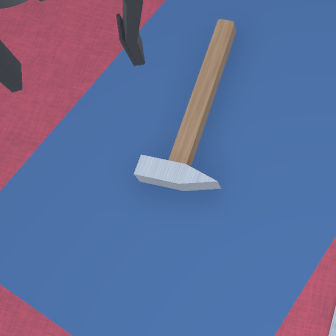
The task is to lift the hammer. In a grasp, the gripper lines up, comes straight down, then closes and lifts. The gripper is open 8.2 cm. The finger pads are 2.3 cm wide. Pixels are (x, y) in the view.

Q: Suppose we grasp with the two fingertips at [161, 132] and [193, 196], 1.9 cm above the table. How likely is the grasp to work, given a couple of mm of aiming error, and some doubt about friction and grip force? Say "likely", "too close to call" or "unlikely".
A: too close to call
